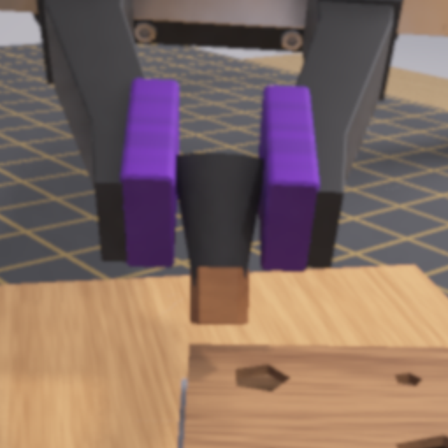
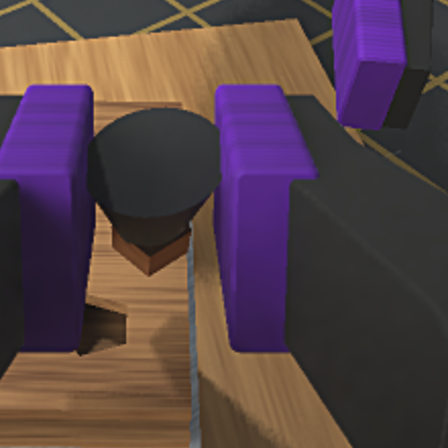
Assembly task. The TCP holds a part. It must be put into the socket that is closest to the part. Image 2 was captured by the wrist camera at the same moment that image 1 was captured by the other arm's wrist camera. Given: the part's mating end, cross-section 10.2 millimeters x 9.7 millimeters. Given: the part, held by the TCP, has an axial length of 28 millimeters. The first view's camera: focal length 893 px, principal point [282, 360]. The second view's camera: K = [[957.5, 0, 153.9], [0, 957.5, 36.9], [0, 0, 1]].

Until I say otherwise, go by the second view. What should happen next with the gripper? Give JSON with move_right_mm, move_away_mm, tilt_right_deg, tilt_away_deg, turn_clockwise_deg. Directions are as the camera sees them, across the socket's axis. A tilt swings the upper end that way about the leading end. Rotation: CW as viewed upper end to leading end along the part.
{"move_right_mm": -8.0, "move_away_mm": -4.0, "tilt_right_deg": 0, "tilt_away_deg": 24, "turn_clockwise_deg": 15}
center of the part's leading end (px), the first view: [219, 324]
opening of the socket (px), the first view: [260, 377]
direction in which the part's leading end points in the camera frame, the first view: [-0.01, 1.00, 0.06]
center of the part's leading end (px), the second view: [150, 239]
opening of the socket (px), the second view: [94, 323]
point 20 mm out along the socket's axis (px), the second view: [90, 224]
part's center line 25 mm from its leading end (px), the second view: [155, 170]
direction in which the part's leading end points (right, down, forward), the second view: [-0.02, 0.50, 0.87]
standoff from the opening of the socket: 12.6 mm
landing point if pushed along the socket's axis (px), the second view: [150, 299]
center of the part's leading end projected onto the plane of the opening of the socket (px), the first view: [217, 388]
